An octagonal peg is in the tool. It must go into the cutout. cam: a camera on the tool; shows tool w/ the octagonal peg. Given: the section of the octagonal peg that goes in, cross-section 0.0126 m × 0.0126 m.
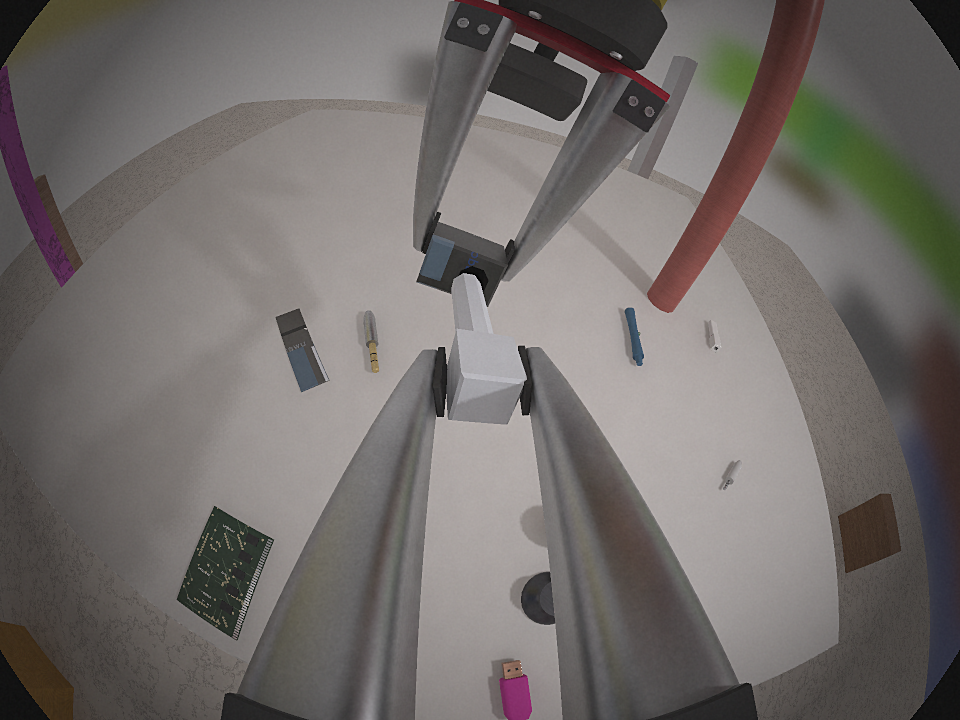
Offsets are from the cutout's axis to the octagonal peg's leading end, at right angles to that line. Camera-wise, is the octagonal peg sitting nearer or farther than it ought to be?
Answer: nearer
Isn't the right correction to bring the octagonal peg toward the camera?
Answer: No
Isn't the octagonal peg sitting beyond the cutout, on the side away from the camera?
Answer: No
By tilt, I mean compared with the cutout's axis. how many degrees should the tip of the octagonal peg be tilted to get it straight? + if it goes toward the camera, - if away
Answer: -2°
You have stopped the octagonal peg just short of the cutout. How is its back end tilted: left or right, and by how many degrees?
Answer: Right, 6°
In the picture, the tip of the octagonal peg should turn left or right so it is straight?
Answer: right
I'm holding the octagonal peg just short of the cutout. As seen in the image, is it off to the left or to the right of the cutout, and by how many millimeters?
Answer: To the left, 3 mm
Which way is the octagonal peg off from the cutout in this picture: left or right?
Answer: left
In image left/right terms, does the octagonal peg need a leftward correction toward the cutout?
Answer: No
